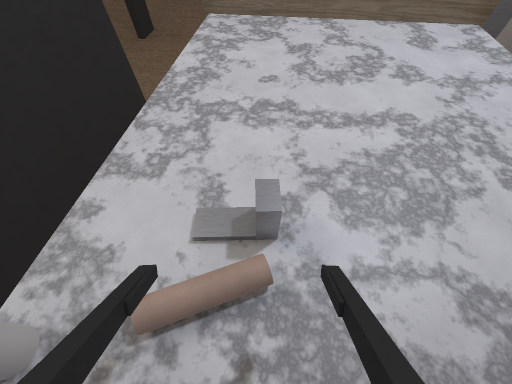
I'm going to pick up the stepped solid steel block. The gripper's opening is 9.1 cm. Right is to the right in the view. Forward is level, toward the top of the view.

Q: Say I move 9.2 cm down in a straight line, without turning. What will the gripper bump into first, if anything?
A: The rod
